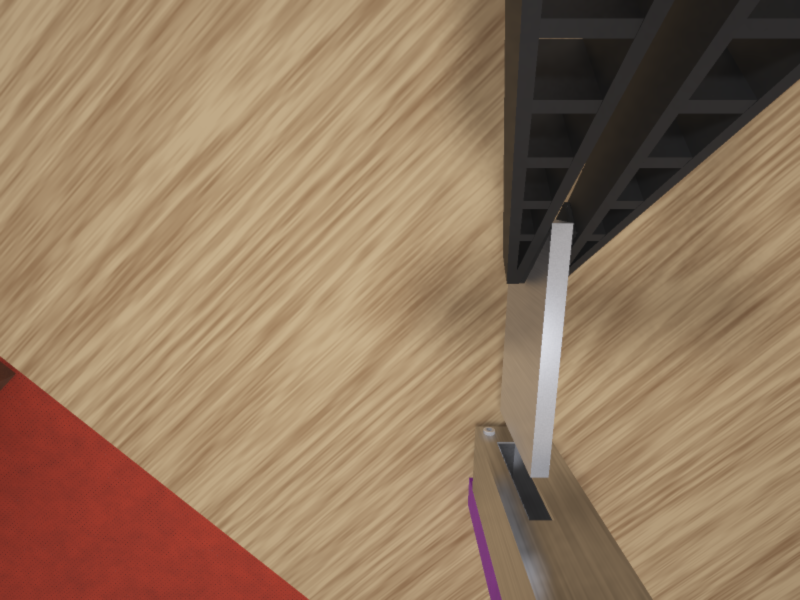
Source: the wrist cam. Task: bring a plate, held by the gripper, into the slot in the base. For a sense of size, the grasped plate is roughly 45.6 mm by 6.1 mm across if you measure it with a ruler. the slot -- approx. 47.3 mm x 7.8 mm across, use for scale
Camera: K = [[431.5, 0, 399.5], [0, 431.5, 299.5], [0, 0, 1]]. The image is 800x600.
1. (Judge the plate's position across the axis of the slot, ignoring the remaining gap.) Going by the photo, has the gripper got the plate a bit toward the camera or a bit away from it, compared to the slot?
A bit toward the camera, 2.3 mm.
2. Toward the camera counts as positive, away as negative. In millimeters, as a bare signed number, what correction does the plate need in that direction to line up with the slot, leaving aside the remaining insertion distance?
-2.3
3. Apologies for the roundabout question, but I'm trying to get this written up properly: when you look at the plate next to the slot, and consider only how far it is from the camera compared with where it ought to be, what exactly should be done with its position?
Move it farther from the camera
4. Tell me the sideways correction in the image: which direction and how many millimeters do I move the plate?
Right, 1.3 mm
